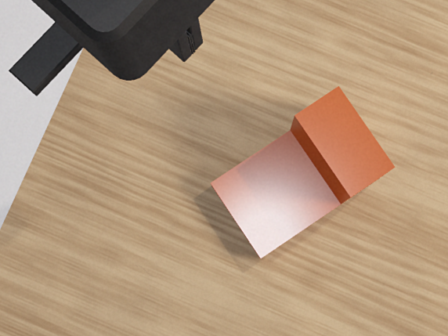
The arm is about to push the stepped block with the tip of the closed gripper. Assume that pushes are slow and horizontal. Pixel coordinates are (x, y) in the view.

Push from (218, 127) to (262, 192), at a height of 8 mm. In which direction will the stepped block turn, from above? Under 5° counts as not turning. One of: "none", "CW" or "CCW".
CCW
